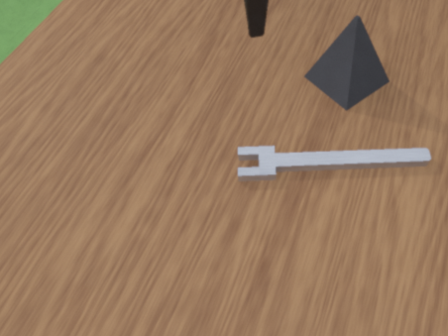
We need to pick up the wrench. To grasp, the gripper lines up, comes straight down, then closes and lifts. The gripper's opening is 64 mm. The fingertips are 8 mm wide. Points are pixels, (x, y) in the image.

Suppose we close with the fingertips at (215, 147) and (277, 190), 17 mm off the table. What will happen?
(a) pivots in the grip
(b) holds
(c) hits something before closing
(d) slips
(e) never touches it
e
